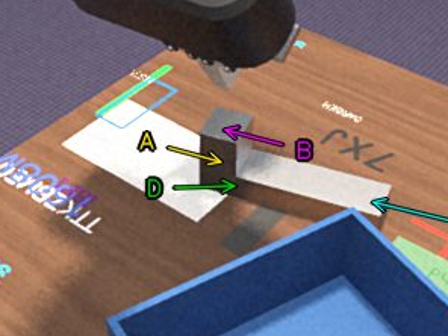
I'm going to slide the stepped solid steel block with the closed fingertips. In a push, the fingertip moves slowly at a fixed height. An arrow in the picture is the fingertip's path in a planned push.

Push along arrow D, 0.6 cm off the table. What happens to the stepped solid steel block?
It slides, and turns clockwise by about 10° (seen from above).
